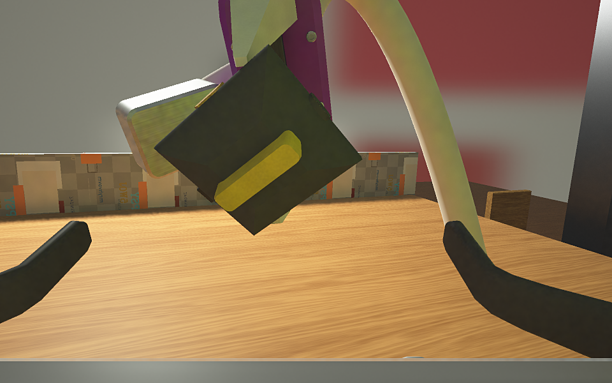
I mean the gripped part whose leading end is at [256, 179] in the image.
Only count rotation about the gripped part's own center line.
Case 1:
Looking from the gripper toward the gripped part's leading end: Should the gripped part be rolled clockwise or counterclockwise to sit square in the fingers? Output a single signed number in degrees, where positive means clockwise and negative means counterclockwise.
-32

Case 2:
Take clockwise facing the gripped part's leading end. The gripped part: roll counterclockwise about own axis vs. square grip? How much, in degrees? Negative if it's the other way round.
+32

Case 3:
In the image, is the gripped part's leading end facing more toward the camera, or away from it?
toward
